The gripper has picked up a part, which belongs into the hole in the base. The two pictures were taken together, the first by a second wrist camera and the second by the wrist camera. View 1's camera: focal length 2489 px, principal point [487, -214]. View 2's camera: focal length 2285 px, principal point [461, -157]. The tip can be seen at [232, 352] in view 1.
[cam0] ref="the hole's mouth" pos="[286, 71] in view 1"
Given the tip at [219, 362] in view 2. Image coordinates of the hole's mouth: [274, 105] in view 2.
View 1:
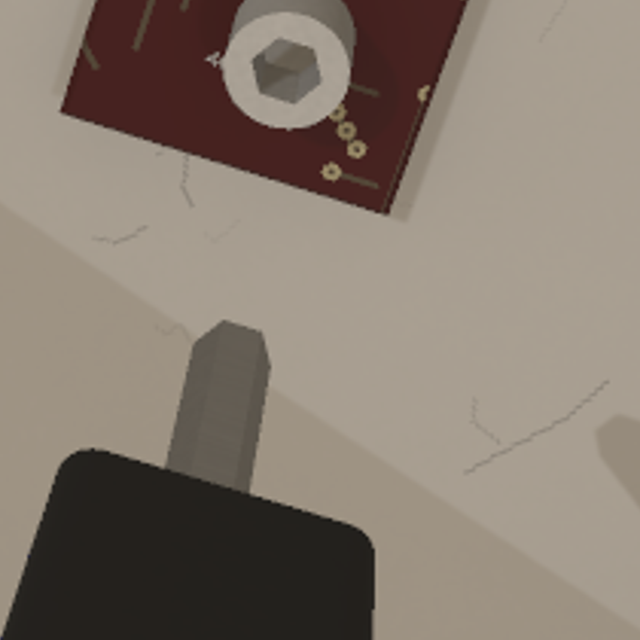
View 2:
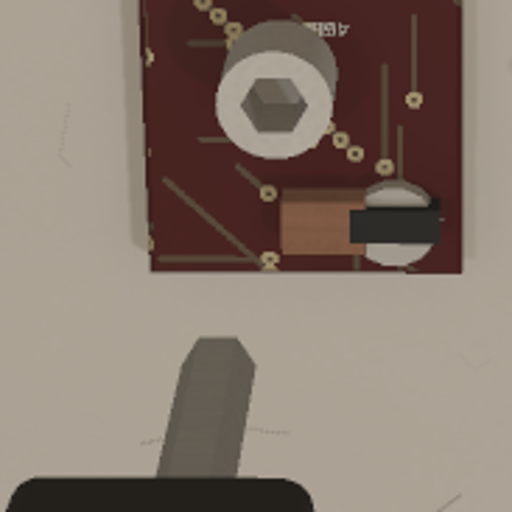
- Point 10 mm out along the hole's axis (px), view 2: [263, 158]
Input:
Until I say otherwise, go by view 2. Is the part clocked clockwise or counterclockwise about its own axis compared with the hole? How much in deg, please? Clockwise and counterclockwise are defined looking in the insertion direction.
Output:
0 deg
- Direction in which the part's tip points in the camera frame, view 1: [0.01, -0.30, 0.95]
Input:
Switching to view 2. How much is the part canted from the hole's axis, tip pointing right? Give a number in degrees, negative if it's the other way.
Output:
0
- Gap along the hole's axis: 40.3 mm
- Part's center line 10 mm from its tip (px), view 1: [213, 446]
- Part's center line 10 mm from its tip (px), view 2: [201, 448]
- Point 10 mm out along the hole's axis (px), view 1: [274, 129]
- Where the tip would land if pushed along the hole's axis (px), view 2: [272, 105]
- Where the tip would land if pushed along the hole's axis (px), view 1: [288, 71]
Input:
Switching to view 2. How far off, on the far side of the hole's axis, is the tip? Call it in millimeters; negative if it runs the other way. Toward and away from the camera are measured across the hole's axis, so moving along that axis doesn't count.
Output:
0.0
